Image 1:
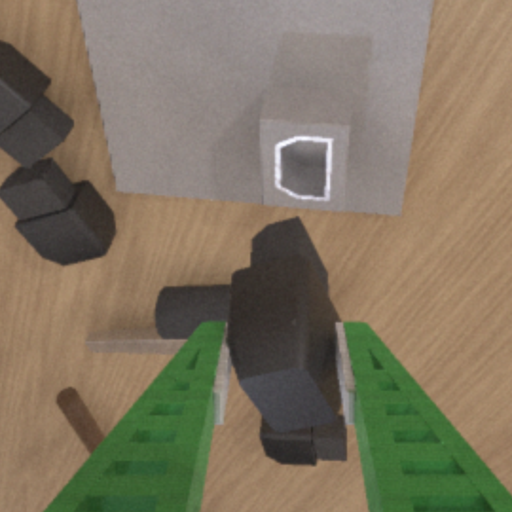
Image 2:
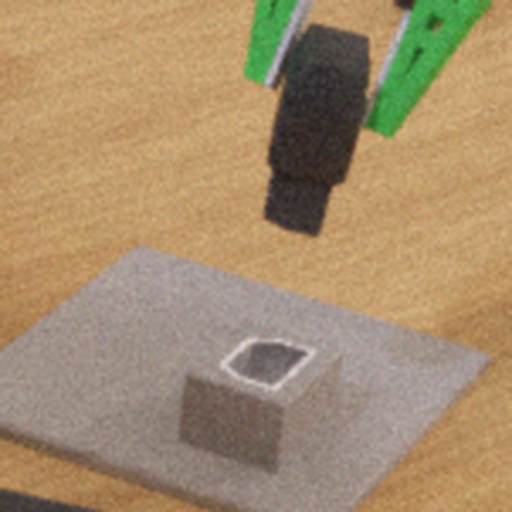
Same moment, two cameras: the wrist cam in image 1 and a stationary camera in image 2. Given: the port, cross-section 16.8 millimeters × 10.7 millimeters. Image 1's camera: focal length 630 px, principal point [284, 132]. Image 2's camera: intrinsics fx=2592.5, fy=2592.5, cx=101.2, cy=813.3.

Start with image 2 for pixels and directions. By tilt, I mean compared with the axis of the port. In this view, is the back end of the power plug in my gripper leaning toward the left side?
No
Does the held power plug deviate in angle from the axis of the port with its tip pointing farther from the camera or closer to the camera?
farther
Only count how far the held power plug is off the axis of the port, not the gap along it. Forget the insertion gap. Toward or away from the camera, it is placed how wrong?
Too far away from the camera
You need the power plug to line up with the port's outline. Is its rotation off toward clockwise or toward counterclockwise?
It's off toward counterclockwise.
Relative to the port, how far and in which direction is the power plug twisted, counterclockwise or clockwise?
It's twisted 21° counterclockwise.
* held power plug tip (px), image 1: [288, 250]
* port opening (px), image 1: [303, 168]
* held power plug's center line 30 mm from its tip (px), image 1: [289, 397]
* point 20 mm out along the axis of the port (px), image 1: [293, 231]
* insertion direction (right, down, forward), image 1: [0.12, -0.60, 0.79]
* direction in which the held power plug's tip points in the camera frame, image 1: [0.00, -0.60, 0.80]
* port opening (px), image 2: [265, 361]
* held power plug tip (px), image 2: [292, 210]
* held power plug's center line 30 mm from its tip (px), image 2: [336, 51]
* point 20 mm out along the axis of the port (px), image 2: [280, 259]
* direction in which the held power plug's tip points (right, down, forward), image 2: [-0.20, 0.74, 0.64]
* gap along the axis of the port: 28.2 mm
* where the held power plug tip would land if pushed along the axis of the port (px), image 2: [272, 354]
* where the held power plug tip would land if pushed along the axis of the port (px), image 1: [302, 158]
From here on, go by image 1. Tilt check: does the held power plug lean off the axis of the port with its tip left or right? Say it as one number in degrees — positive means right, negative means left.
-7
